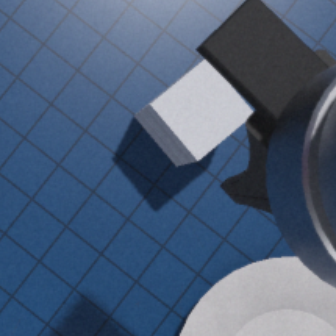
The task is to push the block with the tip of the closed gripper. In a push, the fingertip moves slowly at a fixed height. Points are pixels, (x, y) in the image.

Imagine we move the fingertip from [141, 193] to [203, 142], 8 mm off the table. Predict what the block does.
It slides, and turns counterclockwise by about 35° (seen from above).
